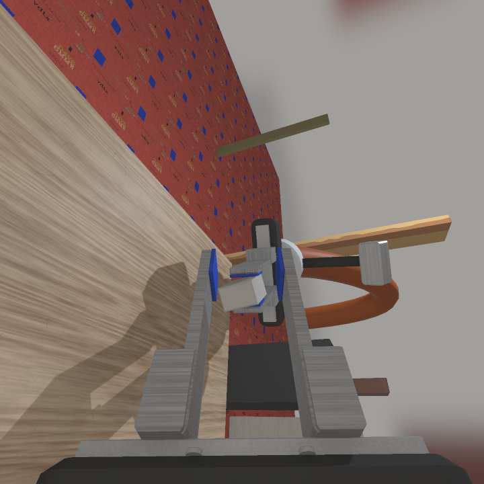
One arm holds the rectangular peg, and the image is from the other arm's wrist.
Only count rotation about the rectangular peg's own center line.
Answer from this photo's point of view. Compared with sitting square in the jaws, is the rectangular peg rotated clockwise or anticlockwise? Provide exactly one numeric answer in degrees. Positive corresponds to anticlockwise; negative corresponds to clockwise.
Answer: +11

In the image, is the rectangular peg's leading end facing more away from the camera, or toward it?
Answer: Toward

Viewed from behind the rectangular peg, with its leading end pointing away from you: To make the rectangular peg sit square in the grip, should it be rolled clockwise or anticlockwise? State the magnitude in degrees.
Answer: Anticlockwise, 11 degrees

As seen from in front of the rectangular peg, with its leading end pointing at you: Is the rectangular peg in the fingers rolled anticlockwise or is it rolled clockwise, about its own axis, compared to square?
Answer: Anticlockwise

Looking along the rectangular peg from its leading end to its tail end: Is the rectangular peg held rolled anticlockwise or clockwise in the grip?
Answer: Anticlockwise
